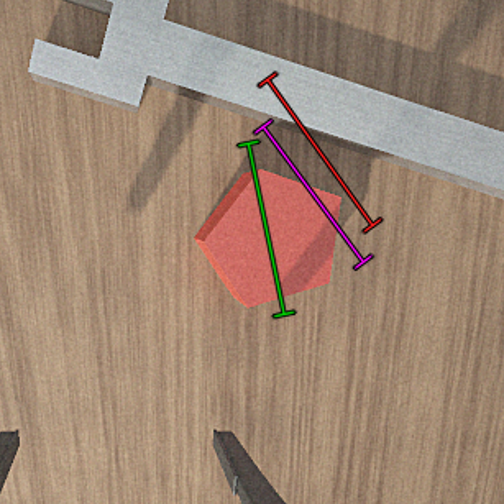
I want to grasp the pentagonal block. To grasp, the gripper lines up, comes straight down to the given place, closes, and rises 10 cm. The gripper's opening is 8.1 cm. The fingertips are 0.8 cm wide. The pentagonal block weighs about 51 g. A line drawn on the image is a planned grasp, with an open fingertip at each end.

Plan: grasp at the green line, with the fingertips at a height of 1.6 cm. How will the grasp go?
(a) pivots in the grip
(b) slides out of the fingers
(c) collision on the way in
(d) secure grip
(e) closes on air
d
